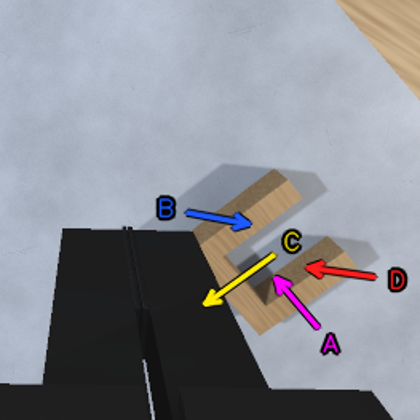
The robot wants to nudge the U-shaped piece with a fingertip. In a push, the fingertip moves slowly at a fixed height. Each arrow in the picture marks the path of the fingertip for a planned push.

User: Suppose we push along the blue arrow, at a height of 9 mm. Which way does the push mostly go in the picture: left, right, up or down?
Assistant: right

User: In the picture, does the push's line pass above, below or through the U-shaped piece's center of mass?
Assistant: Above it

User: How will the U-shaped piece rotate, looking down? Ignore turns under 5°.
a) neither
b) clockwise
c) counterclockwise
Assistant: b
